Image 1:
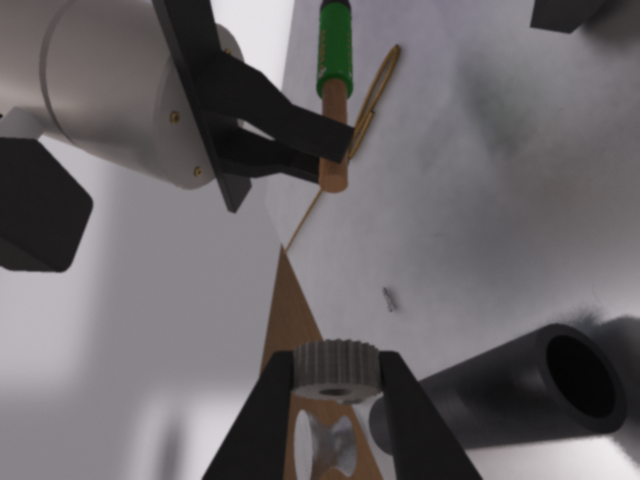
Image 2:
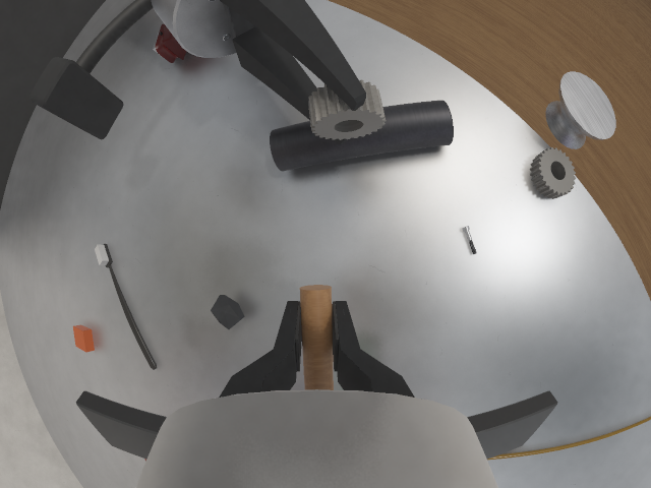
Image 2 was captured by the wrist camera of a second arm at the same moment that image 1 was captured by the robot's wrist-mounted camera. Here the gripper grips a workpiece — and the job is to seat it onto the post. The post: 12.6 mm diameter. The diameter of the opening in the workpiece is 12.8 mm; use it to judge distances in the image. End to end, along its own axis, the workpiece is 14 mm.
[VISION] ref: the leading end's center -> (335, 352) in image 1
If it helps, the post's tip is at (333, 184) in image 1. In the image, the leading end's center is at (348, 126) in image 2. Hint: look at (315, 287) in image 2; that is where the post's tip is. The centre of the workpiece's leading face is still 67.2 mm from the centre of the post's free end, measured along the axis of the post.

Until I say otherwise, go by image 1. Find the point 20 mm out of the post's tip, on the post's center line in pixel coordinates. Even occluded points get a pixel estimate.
(333, 223)
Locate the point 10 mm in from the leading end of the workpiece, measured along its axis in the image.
(336, 380)
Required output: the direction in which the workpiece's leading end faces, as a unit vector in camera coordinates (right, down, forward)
[0.00, -0.84, 0.55]
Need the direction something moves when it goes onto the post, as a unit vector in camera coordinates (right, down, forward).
[0.02, -0.88, 0.48]
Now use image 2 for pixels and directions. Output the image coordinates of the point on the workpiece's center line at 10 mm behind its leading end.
(345, 106)
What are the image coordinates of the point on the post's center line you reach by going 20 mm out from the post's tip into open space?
(313, 237)
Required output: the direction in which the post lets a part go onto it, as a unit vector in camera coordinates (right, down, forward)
[0.03, 1.00, 0.01]
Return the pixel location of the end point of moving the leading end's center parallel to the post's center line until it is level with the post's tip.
(355, 284)
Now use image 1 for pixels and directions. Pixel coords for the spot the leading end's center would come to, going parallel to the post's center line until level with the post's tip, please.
(336, 206)
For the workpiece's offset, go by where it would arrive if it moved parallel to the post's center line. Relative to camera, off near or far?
Far
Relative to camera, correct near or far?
Near
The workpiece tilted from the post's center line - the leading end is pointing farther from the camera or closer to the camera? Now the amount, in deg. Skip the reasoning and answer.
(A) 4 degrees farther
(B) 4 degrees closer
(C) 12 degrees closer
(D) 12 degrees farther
A
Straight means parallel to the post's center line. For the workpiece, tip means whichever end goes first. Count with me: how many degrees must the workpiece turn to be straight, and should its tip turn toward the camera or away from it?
4 degrees, toward the camera.
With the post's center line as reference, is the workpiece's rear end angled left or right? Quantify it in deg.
right, 1 degree
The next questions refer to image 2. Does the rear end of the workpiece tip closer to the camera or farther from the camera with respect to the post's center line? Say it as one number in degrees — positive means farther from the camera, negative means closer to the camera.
1
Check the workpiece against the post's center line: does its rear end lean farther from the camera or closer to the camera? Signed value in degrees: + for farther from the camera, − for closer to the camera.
1
